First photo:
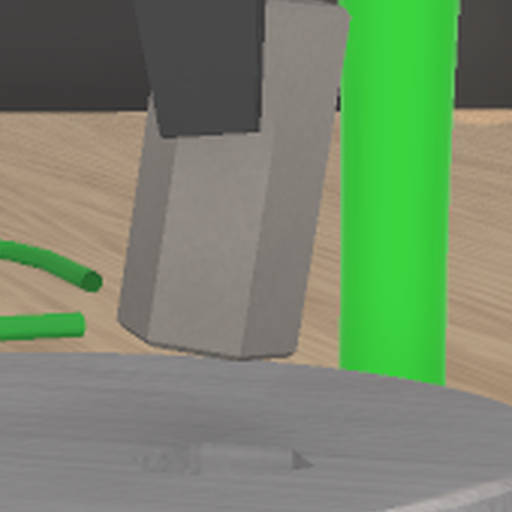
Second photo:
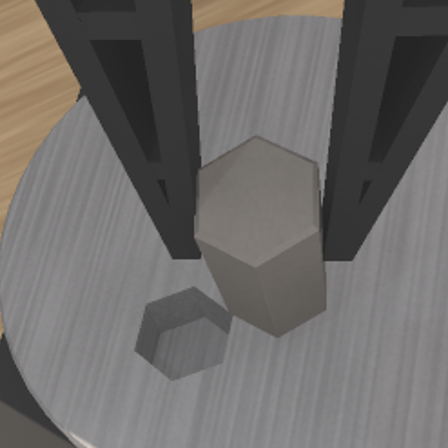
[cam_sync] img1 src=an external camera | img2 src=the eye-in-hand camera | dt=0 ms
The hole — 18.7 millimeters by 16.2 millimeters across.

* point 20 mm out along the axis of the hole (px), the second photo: (162, 280)
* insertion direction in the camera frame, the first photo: [-0.02, 0.99, 0.15]
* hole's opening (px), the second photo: (183, 332)
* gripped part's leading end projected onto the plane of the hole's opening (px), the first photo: (204, 427)
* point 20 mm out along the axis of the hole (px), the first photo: (222, 249)
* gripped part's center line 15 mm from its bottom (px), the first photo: (228, 195)
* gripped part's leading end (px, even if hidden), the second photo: (277, 286)
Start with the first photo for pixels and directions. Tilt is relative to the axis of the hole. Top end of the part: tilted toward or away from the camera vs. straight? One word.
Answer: toward
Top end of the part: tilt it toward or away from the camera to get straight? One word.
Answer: away
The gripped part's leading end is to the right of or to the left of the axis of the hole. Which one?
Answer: left
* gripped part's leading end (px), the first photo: (205, 342)
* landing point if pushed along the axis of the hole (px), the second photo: (281, 308)
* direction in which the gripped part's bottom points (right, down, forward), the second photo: [0.19, 0.24, 0.95]
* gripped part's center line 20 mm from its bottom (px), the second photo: (266, 241)
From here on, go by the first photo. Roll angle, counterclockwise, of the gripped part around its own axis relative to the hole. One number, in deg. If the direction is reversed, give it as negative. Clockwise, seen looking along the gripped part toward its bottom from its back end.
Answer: 10
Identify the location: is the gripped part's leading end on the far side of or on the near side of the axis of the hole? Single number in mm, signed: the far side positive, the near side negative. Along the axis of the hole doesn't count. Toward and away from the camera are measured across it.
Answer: 17.6
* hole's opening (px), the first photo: (220, 460)
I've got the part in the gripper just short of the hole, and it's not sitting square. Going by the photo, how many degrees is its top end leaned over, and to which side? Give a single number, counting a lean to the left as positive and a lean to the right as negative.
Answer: -8°
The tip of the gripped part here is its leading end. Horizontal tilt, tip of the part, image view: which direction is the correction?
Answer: Right
